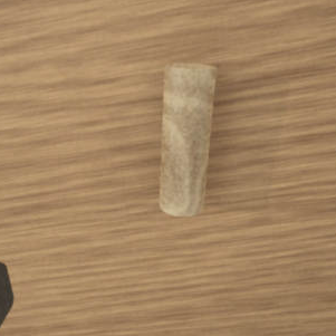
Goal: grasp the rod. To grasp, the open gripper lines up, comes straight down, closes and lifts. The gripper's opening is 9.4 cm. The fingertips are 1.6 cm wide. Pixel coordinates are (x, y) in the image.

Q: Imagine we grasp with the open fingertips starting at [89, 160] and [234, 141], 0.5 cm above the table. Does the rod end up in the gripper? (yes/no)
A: yes
